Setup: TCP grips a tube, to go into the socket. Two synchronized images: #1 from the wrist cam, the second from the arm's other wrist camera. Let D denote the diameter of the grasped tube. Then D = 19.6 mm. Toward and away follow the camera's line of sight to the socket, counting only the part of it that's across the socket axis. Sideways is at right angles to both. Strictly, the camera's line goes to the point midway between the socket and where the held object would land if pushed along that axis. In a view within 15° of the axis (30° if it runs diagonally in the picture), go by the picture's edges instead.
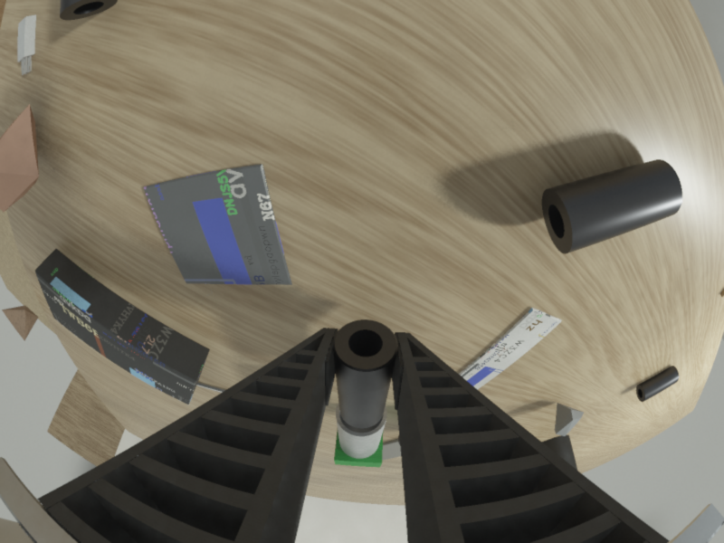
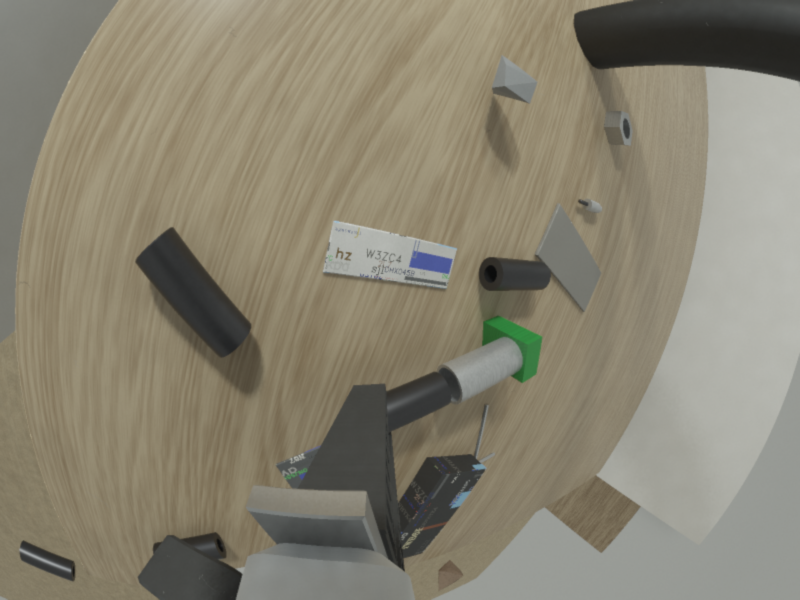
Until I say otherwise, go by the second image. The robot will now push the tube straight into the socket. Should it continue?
Yes. It's lined up and straight, so guide it straight in.
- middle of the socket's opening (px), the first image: (361, 412)
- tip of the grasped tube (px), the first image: (361, 408)
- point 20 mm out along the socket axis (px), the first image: (362, 394)
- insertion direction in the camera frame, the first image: [-0.03, 0.77, 0.64]
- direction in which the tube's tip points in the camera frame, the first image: [-0.02, 0.77, 0.64]
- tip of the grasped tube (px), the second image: (440, 388)
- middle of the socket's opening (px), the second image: (448, 384)
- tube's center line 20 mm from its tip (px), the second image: (407, 403)
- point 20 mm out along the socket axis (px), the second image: (417, 399)
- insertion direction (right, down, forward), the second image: [0.87, -0.25, 0.43]
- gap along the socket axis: 5.5 mm
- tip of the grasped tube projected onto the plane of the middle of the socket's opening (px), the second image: (448, 384)
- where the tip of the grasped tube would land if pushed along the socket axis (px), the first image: (361, 412)
